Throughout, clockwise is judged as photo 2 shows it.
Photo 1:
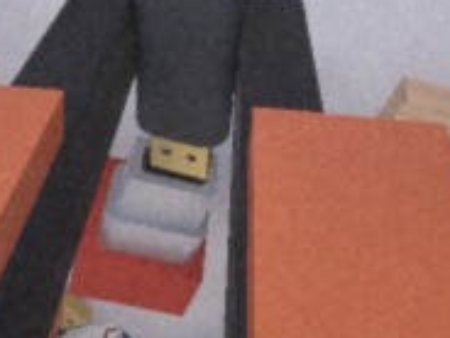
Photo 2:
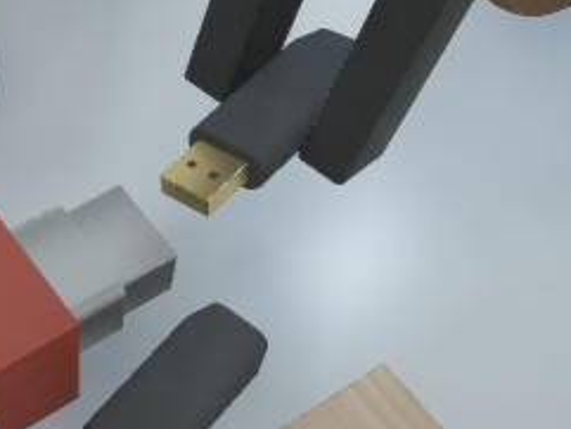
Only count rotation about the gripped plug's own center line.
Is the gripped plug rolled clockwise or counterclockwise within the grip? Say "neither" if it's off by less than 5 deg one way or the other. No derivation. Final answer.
counterclockwise
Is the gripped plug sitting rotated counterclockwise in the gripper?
yes
